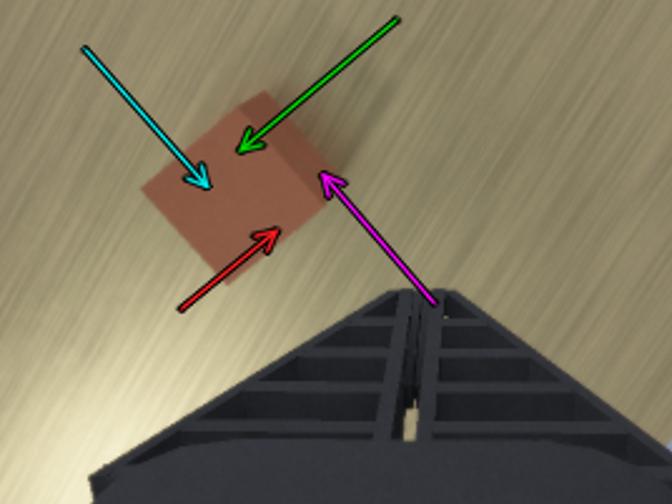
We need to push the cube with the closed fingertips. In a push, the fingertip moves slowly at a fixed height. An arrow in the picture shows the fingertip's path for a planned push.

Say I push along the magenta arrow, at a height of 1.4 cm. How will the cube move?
It slides, and turns counterclockwise by about 10° (seen from above).
